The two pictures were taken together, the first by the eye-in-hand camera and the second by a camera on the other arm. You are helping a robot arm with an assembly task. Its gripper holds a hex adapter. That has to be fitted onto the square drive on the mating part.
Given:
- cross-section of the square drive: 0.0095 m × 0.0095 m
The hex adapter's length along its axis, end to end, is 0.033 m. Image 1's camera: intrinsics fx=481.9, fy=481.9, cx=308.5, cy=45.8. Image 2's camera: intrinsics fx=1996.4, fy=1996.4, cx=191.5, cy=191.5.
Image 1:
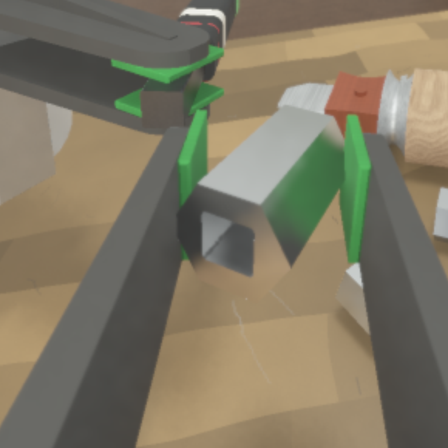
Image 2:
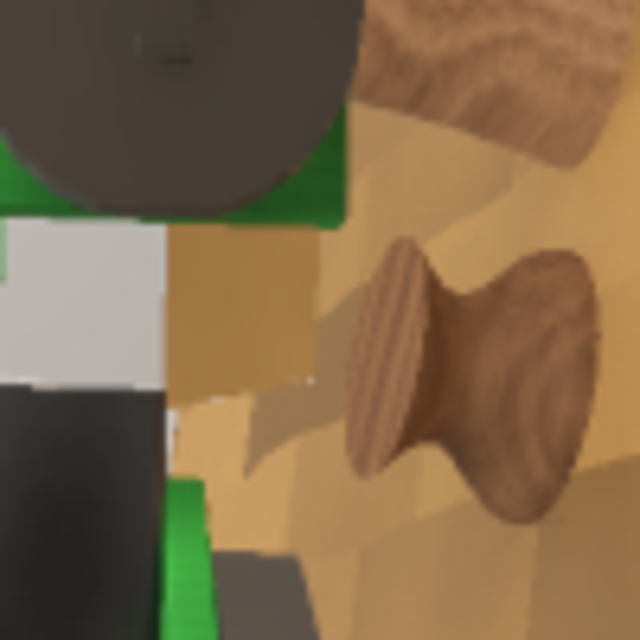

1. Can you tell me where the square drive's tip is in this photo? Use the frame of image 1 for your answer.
(162, 110)

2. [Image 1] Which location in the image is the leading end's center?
(306, 149)

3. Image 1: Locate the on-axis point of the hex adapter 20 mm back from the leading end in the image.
(265, 199)

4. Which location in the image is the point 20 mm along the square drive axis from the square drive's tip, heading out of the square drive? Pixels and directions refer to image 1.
(136, 160)

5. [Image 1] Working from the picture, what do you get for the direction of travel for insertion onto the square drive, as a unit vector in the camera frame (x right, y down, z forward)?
[-0.04, -0.35, 0.94]

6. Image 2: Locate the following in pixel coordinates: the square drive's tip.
(67, 393)

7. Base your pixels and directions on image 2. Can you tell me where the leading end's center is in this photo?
(154, 348)

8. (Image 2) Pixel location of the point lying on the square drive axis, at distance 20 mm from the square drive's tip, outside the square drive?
(82, 2)

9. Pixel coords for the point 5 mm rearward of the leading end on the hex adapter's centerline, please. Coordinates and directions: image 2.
(156, 277)

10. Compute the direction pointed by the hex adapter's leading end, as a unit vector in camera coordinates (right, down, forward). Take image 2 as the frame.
[-0.04, 0.96, 0.27]

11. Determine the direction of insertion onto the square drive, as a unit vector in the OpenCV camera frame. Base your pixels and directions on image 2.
[-0.03, 0.98, -0.17]

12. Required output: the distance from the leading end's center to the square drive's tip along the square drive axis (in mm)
5.5

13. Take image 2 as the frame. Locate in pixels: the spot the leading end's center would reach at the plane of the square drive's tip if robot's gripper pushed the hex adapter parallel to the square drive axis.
(152, 431)

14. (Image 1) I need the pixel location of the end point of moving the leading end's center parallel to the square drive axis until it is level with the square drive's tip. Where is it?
(305, 136)

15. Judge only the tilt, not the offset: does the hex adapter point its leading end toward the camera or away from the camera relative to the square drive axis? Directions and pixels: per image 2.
away

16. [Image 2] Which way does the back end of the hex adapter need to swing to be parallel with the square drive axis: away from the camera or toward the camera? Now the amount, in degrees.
25.3° away

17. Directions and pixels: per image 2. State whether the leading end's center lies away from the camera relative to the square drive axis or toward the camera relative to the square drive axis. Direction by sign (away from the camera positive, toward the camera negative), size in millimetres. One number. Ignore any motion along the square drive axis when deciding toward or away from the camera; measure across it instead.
33.2

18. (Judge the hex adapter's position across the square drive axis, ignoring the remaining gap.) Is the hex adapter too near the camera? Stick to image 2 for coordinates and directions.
No

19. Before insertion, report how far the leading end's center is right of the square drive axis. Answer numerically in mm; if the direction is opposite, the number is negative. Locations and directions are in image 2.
4.8

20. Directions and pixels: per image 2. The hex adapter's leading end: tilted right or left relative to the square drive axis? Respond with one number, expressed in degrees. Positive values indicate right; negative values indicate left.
0.3

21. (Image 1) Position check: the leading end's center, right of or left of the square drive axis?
right
